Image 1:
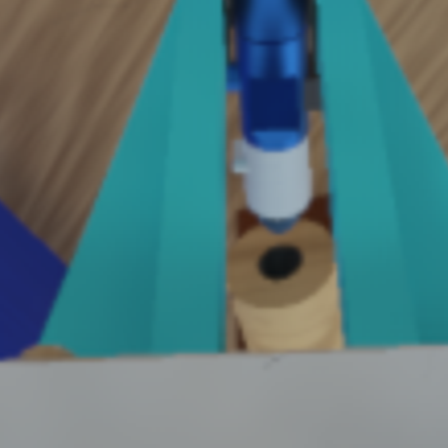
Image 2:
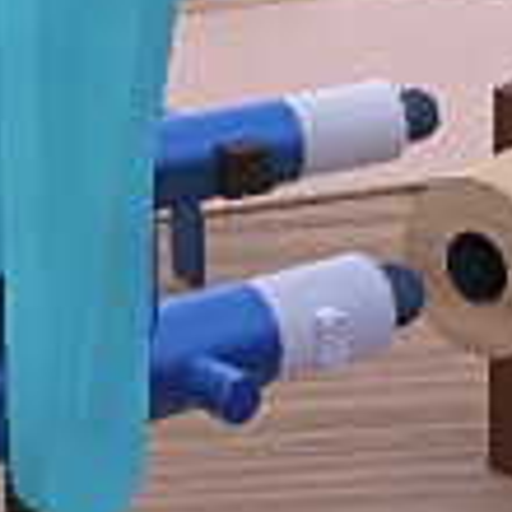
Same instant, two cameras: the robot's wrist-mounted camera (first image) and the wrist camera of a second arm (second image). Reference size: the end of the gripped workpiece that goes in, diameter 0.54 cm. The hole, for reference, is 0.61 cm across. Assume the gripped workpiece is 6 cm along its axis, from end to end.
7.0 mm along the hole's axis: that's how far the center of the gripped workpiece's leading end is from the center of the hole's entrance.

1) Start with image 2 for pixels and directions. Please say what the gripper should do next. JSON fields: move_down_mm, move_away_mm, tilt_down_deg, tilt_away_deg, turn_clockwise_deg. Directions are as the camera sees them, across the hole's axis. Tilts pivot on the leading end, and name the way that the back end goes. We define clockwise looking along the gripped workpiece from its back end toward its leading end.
{"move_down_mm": 0.7, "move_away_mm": -1.2, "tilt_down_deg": 8, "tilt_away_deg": -8, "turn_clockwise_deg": 0}

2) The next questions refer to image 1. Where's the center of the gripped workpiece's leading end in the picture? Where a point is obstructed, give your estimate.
(278, 221)

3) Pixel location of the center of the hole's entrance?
(280, 262)

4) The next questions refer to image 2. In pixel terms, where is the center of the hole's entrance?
(476, 268)

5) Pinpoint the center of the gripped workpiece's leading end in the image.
(409, 290)

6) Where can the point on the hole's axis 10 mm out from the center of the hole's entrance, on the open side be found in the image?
(399, 304)

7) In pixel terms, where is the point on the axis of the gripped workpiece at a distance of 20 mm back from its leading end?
(212, 346)

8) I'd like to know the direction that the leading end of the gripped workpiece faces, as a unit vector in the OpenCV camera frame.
[0.80, -0.25, 0.55]

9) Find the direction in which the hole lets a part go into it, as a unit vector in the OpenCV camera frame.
[0.67, -0.34, 0.66]

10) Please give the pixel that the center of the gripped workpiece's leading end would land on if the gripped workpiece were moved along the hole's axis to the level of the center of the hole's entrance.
(463, 265)

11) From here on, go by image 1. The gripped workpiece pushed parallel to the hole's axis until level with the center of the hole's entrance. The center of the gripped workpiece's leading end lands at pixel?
(290, 259)
